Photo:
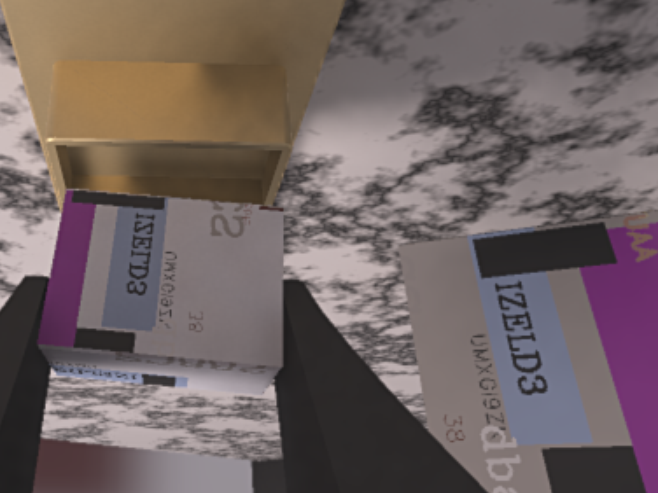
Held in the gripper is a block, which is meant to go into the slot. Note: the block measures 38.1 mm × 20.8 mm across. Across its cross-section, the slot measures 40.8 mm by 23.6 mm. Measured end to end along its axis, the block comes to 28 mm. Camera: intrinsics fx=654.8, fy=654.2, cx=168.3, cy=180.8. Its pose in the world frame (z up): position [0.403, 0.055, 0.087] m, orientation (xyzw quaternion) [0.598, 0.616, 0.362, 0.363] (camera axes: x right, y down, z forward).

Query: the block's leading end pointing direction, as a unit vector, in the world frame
[0.01, 0.08, -1.00]

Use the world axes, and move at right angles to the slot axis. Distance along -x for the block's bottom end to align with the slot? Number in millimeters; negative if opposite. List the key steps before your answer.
Move right ≈ -1.2 mm, along [-0.02, 1.00, 0.00]
Move to the far side ≈ -0.2 mm, along [1.00, 0.02, 0.00]
x: -1.2 × -0.02 + -0.2 × 1.0 = -0.2 mm
=> 0.2

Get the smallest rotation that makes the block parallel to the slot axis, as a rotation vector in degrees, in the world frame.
[-4, 0, 0]

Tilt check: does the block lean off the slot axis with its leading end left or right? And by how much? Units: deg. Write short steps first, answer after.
Leading end at (173, 221)
20 mm back along its center line: (163, 325)
If it were straight, that would be at (172, 325)
The difference has a component of 8.8 px left
At about 5.75 px/mm, that's 8.8 / 5.75 = 1.5 mm
Its back end leans asin(1.5 / 20) = 4° that way, so its leading end points right
=> Right, 4°

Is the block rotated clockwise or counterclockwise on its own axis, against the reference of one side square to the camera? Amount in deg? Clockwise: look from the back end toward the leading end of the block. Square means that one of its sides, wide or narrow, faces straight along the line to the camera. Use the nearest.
Counterclockwise, 1°

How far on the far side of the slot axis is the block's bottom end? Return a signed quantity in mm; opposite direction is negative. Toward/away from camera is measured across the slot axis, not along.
0.2

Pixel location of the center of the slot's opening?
(167, 179)

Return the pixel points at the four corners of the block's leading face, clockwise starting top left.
(69, 188), (280, 206), (264, 250), (81, 234)

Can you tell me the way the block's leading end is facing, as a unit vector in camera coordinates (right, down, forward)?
[0.09, -0.87, 0.48]

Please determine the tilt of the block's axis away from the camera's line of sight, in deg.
65°

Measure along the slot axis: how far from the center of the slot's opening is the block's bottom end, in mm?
9.0 mm

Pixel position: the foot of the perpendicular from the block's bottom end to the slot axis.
(167, 221)

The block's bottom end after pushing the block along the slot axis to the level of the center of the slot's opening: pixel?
(173, 179)
